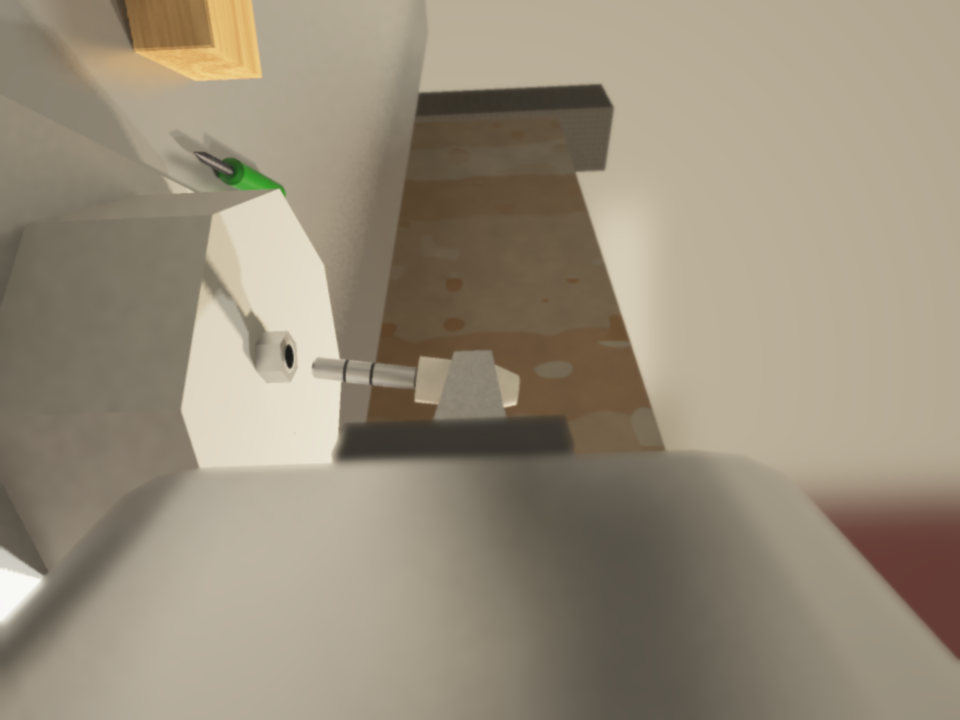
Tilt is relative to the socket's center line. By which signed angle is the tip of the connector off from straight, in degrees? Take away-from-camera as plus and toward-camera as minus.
-3°
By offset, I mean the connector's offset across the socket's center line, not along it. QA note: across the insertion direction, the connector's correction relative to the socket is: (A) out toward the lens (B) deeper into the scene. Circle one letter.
A
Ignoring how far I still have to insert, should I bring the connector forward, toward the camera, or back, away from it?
I should bring it forward.
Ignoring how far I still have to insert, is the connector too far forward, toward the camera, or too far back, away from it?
It's too far back.
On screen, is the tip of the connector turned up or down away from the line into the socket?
up
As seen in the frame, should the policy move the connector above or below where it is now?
Above
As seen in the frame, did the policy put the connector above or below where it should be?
Below
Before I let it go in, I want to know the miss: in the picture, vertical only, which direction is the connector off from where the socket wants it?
Down
